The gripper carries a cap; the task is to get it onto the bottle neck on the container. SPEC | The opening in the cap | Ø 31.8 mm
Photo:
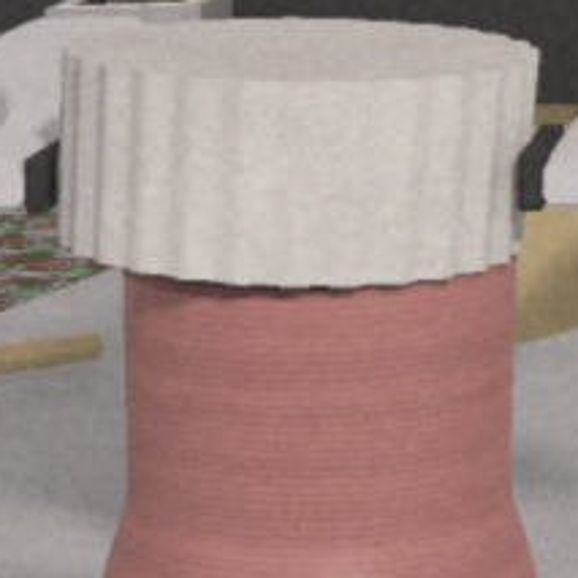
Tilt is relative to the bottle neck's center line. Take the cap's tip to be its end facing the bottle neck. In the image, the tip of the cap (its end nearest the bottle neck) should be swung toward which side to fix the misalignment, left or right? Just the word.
right
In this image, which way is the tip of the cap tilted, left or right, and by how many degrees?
Left, 3 degrees
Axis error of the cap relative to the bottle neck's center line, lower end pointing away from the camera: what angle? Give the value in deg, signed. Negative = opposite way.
1
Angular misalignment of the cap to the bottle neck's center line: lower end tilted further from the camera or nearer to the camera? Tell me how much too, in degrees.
further, 1°
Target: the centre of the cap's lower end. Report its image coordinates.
[286, 237]
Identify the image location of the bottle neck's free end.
[317, 253]
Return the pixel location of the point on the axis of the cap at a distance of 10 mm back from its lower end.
[293, 107]
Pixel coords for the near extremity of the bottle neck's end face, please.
[318, 289]
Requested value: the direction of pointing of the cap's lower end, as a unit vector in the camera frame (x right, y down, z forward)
[0.02, 0.93, 0.36]
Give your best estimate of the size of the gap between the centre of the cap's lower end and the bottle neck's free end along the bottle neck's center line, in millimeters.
1 mm
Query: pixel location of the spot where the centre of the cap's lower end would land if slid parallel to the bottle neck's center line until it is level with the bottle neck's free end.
[286, 252]
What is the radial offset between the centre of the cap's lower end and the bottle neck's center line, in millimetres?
2 mm
